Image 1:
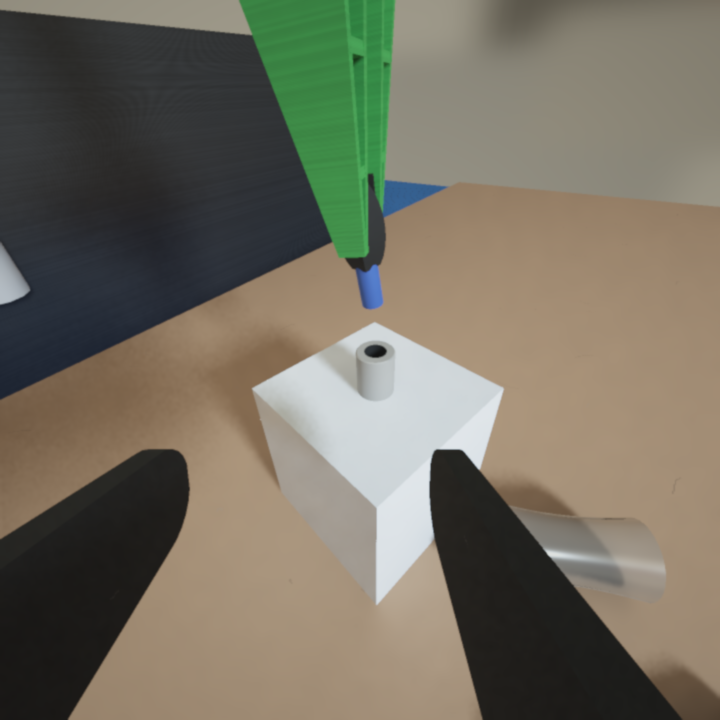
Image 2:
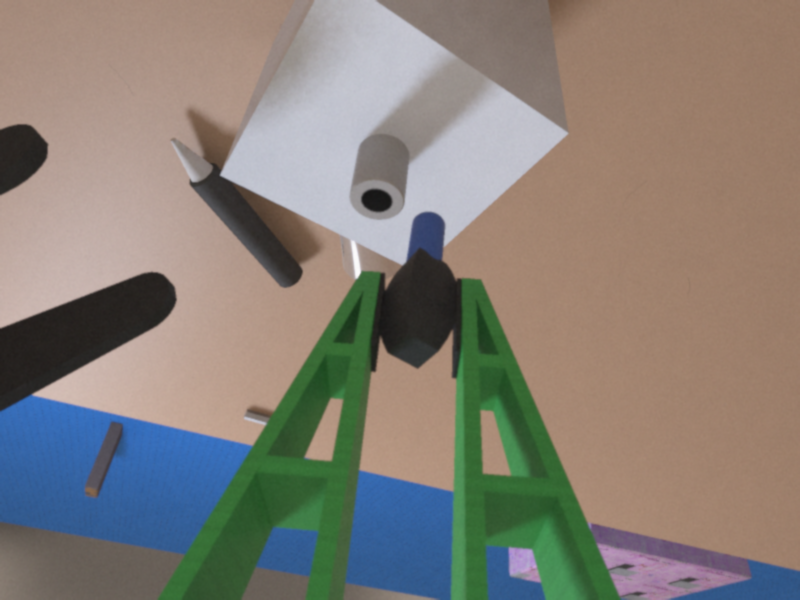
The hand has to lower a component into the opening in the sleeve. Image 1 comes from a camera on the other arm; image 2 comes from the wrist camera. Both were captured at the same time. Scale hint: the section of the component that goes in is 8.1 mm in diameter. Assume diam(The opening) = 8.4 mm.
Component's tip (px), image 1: (372, 304)
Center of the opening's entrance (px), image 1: (375, 351)
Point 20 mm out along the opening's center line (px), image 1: (375, 302)
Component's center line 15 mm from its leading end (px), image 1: (366, 266)
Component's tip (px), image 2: (428, 224)
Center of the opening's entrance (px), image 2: (376, 200)
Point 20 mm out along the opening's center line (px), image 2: (368, 257)
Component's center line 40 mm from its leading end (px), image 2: (413, 347)
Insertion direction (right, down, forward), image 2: [0.08, -0.79, 0.61]
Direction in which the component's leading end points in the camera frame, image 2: [0.11, -0.69, 0.72]
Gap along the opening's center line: 11.5 mm
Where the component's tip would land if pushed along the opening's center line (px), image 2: (430, 192)
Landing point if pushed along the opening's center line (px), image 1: (373, 329)
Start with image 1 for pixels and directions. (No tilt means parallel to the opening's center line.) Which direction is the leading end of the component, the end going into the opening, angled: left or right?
right
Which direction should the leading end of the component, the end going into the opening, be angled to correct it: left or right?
left
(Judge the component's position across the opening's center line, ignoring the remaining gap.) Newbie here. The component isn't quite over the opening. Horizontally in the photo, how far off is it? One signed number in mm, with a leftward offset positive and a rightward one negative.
+0.9 mm
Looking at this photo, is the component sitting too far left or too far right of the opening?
It's sitting too far left.
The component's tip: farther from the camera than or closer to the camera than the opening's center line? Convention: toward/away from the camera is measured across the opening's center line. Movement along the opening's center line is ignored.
Farther
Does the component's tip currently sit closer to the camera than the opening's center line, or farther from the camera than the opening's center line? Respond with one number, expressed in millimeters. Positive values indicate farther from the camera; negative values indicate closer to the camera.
+14.4
